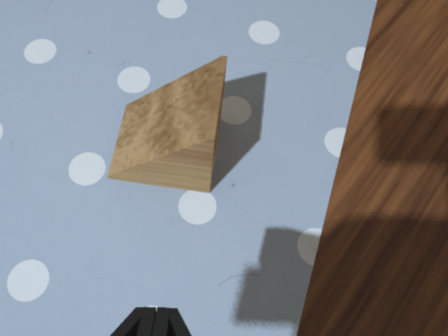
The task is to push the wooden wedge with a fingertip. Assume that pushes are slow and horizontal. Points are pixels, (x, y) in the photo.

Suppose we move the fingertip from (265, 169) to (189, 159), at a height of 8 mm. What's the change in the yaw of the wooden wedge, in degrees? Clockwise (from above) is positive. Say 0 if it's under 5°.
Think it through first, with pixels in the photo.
In the photo, it goes mostly left.
The center of mass is at (179, 132). Projected to the push's height, it's at (180, 142).
The push's line passes below the center of mass.
Pushing left, below the center of mass, turns it clockwise.
Answer: 30
